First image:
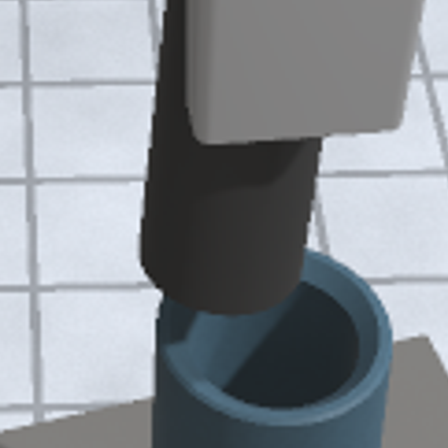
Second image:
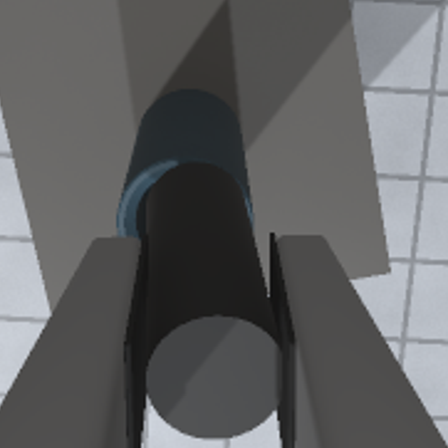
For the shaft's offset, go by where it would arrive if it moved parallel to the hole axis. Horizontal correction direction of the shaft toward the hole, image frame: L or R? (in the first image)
R
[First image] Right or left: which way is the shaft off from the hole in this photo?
It's off to the left.
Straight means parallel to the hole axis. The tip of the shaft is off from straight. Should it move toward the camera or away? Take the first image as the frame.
away
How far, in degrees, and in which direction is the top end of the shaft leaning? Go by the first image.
3.0° to the right
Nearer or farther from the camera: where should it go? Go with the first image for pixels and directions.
nearer
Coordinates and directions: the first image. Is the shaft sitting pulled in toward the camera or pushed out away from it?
Pushed out away from the camera, 1 mm.
